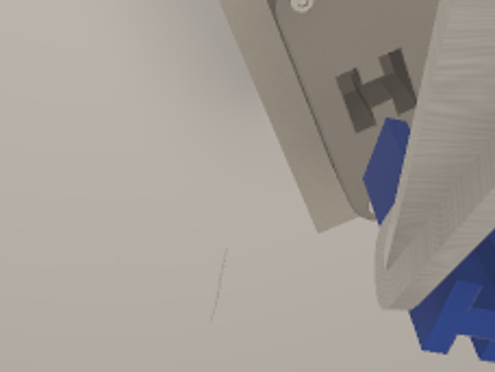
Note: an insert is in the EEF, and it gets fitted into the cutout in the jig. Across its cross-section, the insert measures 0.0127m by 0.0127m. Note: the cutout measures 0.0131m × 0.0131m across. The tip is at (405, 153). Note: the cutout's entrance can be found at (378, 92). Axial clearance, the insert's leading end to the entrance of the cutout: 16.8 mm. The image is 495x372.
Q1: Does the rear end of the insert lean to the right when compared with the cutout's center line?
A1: No
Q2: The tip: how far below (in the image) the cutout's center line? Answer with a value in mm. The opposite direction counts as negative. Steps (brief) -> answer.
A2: Tip at (405, 153), cutout at (378, 92)
Gap along the axis ≈ 16.8 mm
Pushed straight in, it lands at (383, 116)
Its miss has a component of 24.9 px toward the bottom of the picture
Scale that way ≈ 4.82 px/mm
Offset = 24.9 / 4.82 = 5.2 mm
So: 5.2
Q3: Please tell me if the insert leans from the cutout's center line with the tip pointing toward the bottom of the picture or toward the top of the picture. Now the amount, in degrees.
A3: Up, 2 deg
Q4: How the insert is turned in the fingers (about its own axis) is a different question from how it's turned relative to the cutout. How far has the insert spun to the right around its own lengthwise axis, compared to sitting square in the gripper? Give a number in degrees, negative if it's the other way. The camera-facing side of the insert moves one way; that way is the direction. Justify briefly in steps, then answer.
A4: Across its tip, its midline runs from (377, 147) to (434, 158)
Square in the fingers, that would run from (375, 152) to (435, 153)
So it's rolled about 10° to the right
So: 10
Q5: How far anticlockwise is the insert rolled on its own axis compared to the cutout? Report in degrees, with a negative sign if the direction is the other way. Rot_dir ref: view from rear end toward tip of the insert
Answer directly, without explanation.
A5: -37
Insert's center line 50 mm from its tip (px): (477, 315)
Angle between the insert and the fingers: 54 deg
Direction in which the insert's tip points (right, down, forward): [0.02, -0.61, 0.79]
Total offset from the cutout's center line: 5.5 mm
